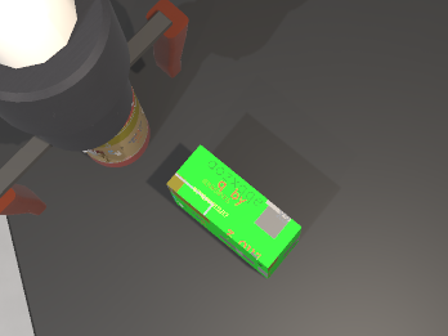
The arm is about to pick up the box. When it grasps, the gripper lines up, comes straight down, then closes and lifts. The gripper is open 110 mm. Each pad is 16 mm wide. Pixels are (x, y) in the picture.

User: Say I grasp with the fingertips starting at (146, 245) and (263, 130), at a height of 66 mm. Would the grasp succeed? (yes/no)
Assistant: yes
